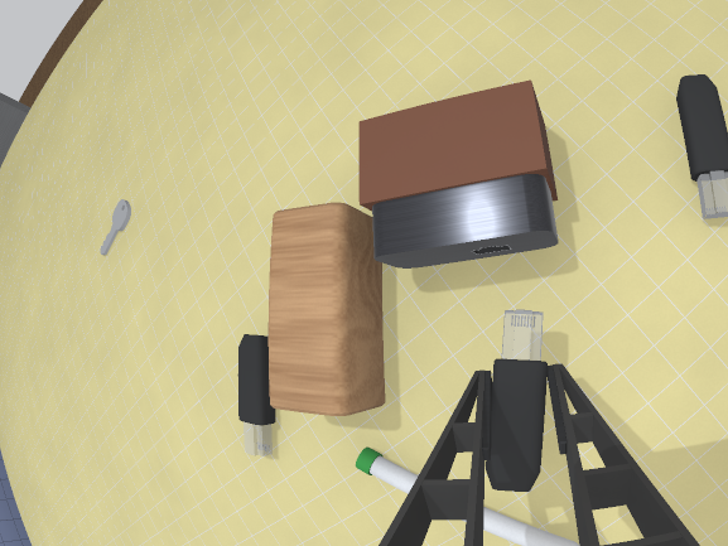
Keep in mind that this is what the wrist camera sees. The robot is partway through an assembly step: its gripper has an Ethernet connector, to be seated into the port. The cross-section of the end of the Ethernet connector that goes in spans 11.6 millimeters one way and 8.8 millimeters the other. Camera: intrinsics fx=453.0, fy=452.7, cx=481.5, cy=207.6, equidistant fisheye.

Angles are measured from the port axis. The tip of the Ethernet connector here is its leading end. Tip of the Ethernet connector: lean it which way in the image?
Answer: Left
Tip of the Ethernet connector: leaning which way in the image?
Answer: Right
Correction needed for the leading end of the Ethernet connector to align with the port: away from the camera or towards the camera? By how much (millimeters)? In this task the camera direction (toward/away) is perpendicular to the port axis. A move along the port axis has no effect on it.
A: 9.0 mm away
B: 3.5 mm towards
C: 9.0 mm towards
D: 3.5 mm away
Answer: A
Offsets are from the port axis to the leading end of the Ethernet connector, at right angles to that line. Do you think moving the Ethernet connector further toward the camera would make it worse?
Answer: Yes
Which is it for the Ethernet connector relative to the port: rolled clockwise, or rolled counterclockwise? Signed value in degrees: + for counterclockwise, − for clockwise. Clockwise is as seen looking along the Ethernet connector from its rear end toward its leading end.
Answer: -11
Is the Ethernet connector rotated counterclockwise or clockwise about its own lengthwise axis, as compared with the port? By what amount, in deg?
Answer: Clockwise, 11 deg
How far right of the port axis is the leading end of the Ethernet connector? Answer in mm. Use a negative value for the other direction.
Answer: 7.9
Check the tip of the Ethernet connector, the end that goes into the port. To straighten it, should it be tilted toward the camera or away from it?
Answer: Toward the camera
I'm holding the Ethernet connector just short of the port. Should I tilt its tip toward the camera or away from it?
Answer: Toward the camera.
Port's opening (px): (491, 250)
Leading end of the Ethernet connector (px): (523, 312)
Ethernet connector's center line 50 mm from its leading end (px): (512, 473)
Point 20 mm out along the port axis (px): (498, 309)
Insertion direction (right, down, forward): [-0.10, -0.95, 0.29]
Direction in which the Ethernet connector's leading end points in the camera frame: [0.08, -0.92, 0.38]
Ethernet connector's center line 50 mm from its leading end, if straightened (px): (541, 469)
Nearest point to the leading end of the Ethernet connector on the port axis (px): (499, 317)
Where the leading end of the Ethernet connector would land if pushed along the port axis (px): (515, 241)
